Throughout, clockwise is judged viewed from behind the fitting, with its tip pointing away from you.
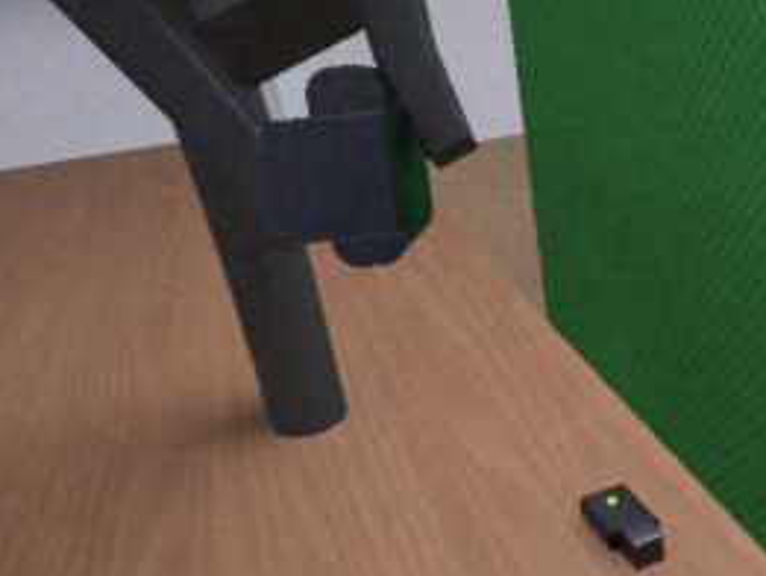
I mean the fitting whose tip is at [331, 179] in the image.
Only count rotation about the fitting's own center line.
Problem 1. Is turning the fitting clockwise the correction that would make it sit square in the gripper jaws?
yes

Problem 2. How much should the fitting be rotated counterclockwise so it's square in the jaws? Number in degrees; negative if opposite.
-23
